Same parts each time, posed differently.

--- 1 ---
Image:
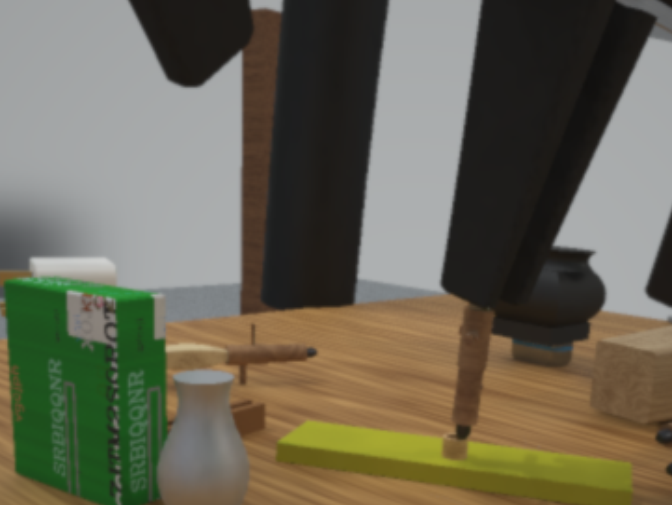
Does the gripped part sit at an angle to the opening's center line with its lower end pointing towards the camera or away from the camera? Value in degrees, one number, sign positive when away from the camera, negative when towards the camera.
1
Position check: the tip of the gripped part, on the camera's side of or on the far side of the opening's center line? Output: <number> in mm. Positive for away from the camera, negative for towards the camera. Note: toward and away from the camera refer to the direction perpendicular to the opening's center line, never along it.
-3.9
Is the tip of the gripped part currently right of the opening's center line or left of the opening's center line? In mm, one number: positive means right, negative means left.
2.0
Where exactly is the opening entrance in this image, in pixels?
[455, 436]
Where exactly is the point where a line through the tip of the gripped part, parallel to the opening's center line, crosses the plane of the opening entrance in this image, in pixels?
[461, 440]

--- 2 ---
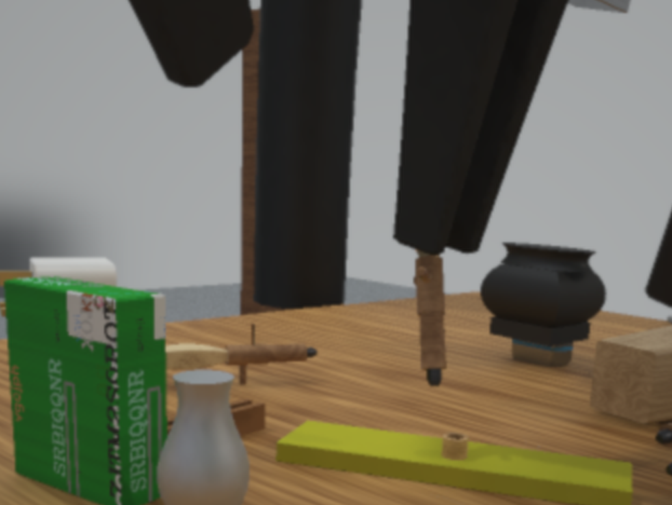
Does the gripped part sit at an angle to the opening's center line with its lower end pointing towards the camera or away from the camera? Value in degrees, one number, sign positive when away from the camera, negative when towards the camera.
-20
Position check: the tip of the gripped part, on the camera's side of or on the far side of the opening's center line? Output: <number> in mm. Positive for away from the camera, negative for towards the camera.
2.3
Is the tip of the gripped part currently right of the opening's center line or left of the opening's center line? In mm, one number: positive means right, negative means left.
-7.6
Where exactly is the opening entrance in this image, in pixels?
[455, 436]
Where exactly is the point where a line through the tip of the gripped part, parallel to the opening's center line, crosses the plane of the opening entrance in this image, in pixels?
[431, 432]

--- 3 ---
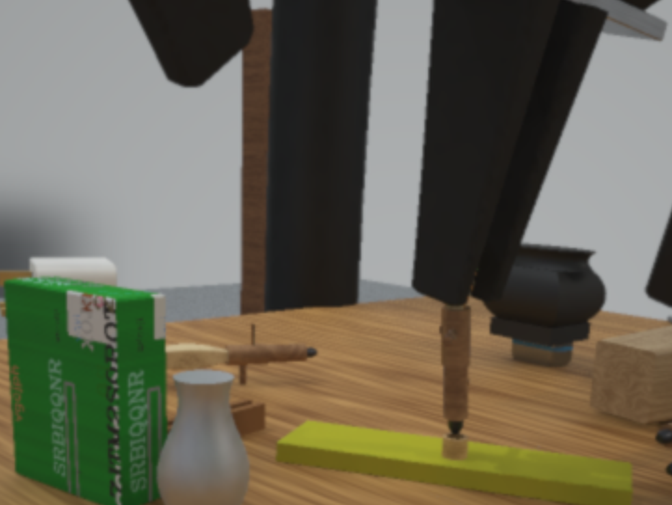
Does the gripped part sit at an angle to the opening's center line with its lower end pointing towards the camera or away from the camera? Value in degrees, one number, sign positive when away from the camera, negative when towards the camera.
5
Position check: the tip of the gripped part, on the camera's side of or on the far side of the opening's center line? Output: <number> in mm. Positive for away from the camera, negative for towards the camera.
3.1
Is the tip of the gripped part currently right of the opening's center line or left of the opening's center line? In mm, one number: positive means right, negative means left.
-0.2
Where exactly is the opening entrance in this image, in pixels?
[455, 436]
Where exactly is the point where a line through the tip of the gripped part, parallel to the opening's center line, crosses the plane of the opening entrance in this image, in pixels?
[455, 433]

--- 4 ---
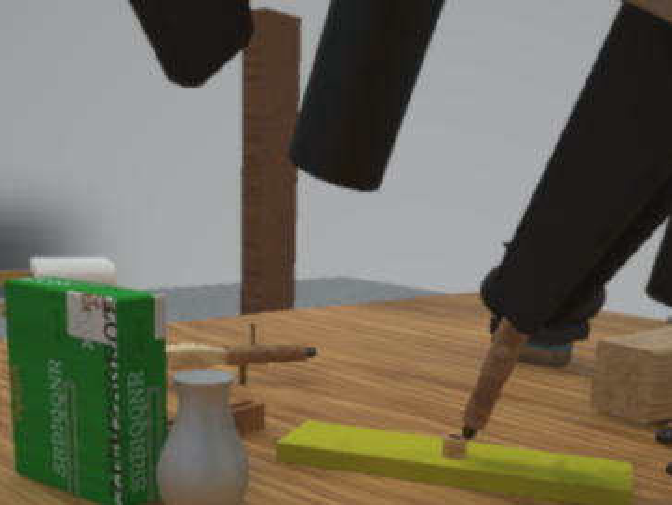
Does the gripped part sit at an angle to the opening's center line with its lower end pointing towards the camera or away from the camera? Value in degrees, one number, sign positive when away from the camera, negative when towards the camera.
12
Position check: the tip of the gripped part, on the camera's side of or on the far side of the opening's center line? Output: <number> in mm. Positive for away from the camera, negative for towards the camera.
-2.1
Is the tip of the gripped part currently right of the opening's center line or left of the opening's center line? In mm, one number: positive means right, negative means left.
3.3
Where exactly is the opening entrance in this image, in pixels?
[455, 436]
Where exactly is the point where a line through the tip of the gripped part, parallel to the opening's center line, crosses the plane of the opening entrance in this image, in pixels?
[466, 439]

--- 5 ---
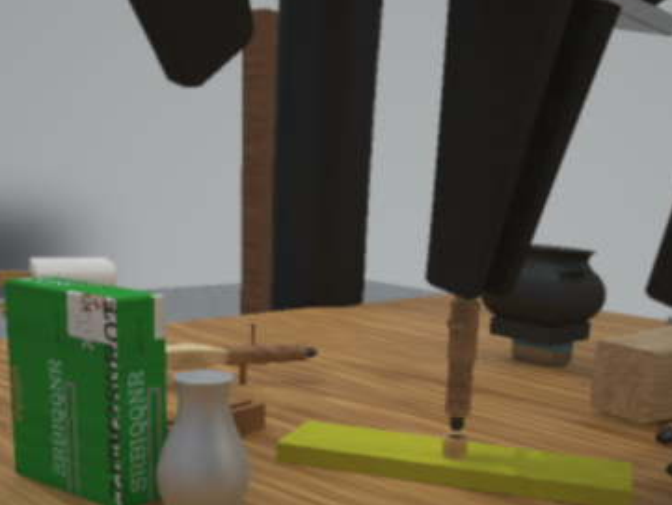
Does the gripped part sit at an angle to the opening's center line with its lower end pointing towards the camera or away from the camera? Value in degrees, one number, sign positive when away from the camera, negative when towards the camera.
0
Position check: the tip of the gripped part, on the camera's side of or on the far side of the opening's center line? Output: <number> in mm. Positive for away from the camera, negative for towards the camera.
0.0
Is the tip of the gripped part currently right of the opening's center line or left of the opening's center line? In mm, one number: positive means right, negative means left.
0.0
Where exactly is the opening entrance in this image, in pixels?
[455, 436]
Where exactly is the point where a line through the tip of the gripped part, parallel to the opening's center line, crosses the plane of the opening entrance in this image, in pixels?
[455, 436]
